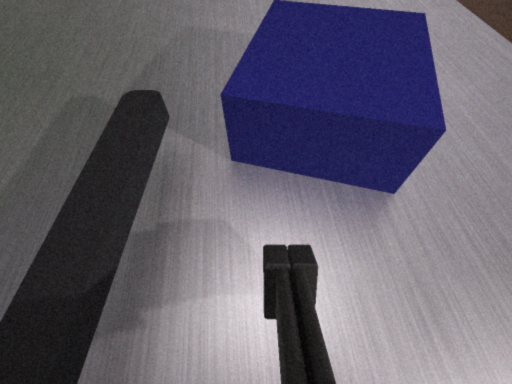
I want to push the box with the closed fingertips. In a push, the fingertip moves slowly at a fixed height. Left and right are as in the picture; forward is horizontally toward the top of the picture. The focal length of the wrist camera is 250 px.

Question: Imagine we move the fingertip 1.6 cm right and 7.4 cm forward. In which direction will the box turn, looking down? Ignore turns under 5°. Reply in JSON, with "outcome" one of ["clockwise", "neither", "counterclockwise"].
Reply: {"outcome": "neither"}
